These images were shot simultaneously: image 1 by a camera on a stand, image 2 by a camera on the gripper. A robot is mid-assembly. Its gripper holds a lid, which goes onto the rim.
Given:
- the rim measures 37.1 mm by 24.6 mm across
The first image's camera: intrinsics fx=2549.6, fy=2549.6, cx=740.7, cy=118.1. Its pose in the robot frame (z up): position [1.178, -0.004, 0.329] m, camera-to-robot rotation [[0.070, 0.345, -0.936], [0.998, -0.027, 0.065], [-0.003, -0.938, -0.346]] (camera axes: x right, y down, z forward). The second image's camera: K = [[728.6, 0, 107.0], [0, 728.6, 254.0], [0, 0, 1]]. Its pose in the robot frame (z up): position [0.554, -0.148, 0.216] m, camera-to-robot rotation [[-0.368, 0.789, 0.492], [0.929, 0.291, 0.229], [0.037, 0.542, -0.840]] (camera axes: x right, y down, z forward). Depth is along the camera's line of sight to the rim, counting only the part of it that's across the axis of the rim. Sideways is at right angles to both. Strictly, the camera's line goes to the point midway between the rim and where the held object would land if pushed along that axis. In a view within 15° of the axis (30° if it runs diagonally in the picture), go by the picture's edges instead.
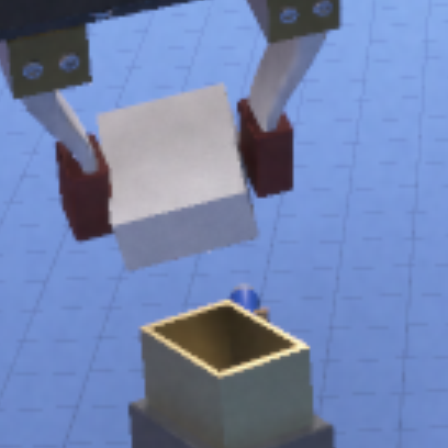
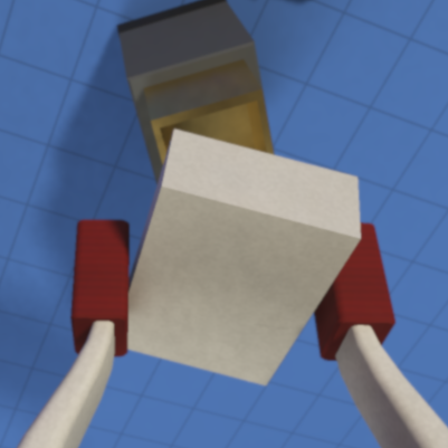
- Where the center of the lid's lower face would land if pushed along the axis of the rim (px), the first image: (195, 332)
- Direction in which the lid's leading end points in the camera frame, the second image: [0.19, -0.72, 0.66]
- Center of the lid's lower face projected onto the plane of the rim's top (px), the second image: (200, 158)
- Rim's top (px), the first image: (223, 337)
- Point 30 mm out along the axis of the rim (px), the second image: (248, 248)
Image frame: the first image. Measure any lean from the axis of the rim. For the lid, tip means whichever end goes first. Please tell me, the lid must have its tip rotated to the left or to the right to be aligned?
To the left.
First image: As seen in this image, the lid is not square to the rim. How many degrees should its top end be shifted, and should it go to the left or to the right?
10 degrees, to the right
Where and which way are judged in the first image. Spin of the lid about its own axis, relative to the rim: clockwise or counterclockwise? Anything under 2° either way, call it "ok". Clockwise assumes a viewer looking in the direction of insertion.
Clockwise
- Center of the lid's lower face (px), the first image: (184, 198)
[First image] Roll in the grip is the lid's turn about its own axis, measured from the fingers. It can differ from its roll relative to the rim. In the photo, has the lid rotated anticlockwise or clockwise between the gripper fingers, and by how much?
It has rotated 11° clockwise between the fingers.
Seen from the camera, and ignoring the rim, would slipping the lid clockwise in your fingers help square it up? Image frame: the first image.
No
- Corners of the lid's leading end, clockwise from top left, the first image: (112, 160), (237, 128), (259, 238), (127, 273)
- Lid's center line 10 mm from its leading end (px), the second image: (222, 279)
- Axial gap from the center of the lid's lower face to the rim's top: 34.9 mm
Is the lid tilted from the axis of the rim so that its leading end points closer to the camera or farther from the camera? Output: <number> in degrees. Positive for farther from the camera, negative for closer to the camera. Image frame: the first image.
17
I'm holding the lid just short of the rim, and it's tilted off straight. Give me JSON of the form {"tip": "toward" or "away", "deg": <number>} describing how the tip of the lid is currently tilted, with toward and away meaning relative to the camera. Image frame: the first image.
{"tip": "away", "deg": 17}
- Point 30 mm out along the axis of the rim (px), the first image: (214, 221)
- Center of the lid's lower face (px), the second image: (227, 239)
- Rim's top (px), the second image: (222, 178)
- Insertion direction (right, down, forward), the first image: [0.00, 0.94, 0.35]
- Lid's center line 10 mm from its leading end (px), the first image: (174, 166)
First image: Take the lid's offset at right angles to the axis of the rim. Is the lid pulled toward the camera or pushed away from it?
pushed
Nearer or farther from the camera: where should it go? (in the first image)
nearer
